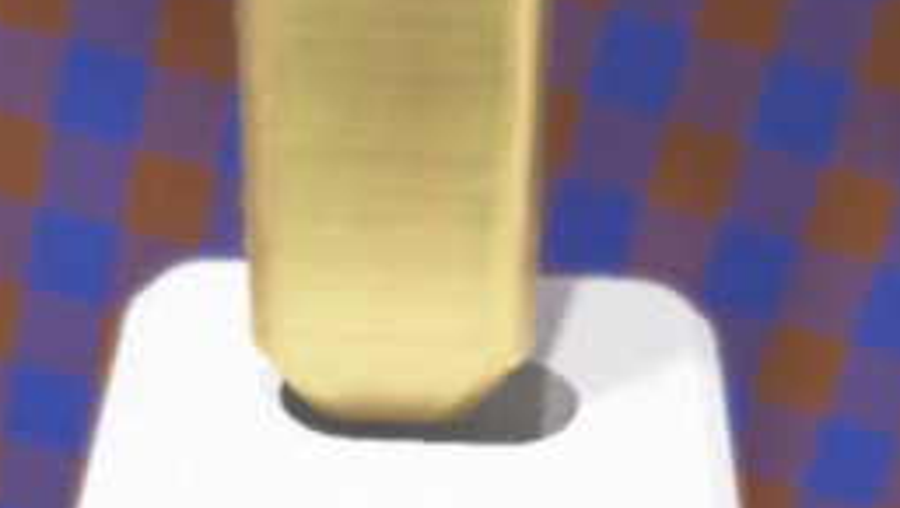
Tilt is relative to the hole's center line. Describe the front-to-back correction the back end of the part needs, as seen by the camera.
Leaning toward the camera

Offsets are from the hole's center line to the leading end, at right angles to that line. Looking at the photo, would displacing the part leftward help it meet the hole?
No

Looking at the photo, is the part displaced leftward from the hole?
Yes

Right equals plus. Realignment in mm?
2.2 mm

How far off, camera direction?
0.6 mm too close to the camera.

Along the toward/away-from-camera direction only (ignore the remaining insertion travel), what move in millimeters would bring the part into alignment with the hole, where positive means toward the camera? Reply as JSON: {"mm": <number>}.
{"mm": -0.6}

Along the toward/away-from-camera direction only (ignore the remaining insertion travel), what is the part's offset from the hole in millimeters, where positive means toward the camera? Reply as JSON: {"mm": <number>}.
{"mm": 0.6}
